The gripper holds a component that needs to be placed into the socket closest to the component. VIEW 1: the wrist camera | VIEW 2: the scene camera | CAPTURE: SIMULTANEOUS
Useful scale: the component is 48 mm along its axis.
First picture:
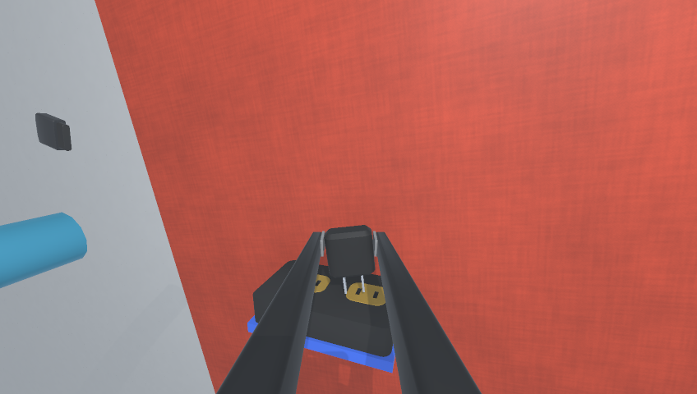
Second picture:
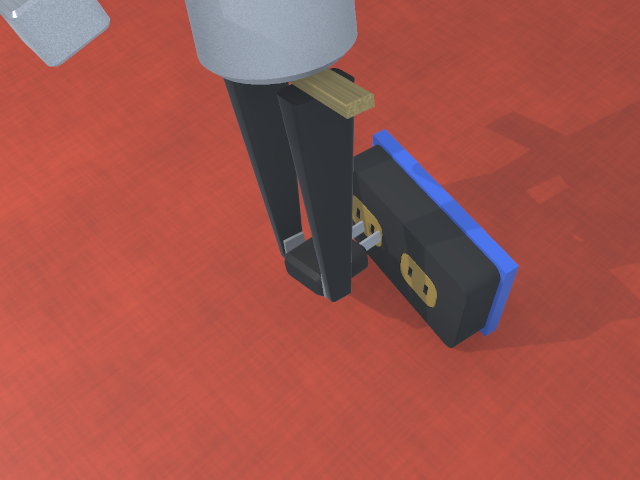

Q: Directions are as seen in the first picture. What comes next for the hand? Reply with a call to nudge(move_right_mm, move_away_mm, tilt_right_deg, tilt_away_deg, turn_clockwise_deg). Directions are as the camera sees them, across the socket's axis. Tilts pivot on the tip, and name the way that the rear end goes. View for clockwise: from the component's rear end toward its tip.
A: nudge(8.9, 1.1, 7, 2, 17)
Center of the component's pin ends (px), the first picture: (354, 290)
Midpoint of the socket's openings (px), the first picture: (367, 293)
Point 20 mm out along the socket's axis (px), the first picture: (368, 268)
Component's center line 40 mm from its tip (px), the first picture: (348, 240)
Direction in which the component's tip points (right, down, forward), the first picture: [0.11, 0.95, 0.29]
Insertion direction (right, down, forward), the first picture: [-0.02, 0.96, 0.27]
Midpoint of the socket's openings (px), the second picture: (365, 221)
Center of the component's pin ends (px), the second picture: (371, 230)
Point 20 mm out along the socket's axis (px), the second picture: (334, 238)
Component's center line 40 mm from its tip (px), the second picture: (313, 269)
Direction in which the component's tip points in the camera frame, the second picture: [0.76, -0.49, 0.43]
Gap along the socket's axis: 2.1 mm
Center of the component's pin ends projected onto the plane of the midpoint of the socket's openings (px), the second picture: (375, 228)
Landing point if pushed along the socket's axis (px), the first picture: (354, 293)

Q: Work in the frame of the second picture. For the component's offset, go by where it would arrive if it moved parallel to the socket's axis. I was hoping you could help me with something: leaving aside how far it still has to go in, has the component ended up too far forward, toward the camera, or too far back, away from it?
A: forward

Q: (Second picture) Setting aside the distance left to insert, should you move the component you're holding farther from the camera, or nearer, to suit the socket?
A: Farther

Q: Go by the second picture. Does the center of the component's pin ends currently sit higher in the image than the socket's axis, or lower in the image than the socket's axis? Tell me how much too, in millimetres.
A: Lower, 5.8 mm

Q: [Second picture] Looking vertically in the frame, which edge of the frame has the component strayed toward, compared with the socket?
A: The bottom edge
